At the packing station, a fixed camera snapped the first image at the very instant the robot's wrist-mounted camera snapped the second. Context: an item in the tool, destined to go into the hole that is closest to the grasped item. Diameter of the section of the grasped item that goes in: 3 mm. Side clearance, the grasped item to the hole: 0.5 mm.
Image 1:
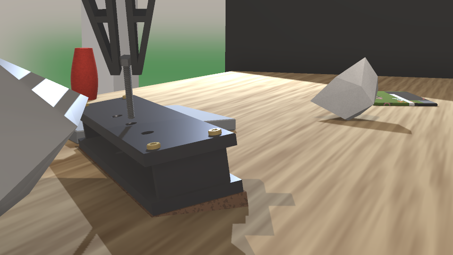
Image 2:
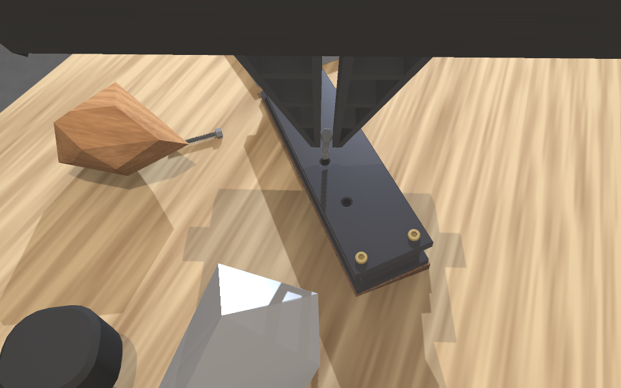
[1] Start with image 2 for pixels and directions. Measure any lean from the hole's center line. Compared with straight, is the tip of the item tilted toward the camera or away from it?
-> The tip is tilted 19° away from the camera.
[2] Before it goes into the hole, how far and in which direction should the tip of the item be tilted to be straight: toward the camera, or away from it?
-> 19° toward the camera
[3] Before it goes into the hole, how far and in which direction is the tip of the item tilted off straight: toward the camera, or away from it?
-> 19° away from the camera
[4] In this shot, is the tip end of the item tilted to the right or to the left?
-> It's tilted to the left.
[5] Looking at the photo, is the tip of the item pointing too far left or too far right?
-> It's pointing too far left.
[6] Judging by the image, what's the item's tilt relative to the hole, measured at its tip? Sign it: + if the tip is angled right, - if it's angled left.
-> -4°
